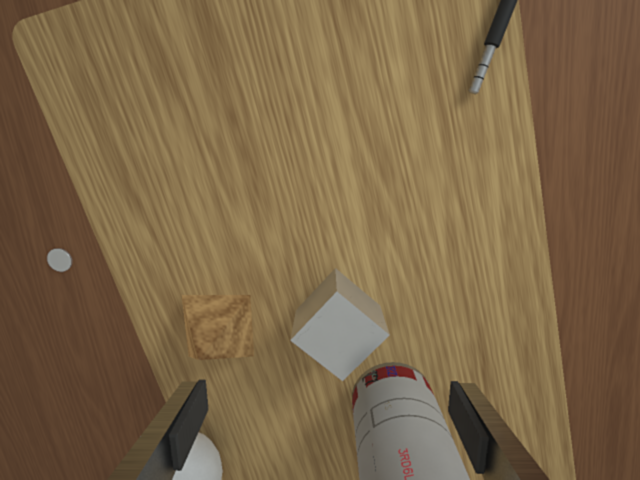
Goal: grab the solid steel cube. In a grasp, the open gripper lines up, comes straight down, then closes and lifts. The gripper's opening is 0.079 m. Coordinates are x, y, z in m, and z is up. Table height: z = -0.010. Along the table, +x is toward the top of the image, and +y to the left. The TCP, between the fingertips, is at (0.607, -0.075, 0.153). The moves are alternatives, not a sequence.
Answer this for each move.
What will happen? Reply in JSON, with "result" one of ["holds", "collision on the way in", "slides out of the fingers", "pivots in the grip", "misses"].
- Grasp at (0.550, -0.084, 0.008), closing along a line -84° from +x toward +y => {"result": "slides out of the fingers"}
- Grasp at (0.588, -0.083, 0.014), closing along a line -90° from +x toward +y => {"result": "slides out of the fingers"}
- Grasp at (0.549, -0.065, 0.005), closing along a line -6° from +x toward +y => {"result": "collision on the way in"}
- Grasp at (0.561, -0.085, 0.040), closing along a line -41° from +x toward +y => {"result": "misses"}
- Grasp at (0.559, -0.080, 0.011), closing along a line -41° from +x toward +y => {"result": "holds"}
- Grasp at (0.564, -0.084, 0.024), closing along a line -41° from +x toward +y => {"result": "holds"}
